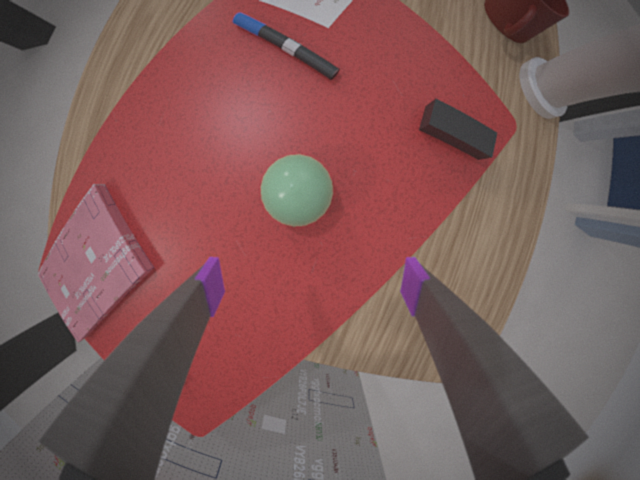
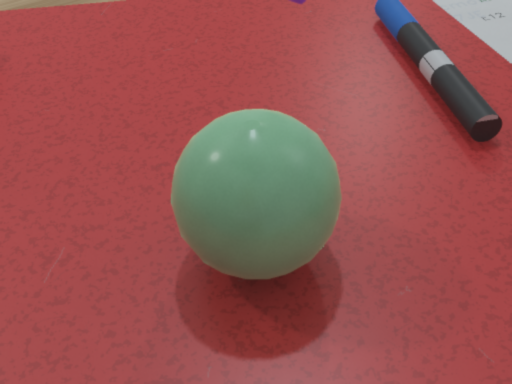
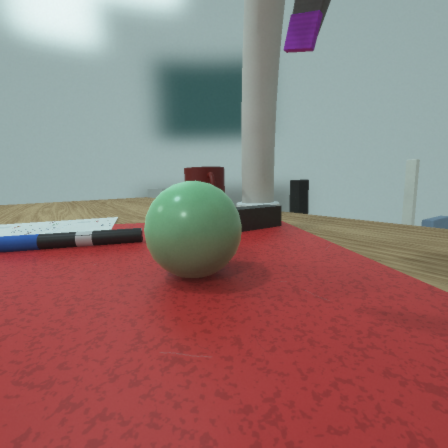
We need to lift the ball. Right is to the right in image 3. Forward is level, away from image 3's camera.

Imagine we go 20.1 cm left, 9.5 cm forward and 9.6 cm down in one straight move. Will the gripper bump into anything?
No.
